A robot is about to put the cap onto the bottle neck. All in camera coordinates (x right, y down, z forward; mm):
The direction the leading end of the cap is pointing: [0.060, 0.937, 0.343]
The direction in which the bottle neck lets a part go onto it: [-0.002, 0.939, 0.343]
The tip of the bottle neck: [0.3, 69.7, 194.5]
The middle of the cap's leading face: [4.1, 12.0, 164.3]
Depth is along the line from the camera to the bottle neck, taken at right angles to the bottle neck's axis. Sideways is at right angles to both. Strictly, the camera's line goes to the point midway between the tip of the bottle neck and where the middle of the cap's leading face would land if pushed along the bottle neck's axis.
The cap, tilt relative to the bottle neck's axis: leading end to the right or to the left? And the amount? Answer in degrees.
4° right
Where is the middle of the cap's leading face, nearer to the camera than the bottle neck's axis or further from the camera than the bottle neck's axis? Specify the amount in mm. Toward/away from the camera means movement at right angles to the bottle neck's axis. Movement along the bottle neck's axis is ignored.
8.4 mm nearer
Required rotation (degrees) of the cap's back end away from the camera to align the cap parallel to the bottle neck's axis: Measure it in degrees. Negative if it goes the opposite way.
0
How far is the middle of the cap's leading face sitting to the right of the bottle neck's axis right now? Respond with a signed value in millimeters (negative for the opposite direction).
3.8
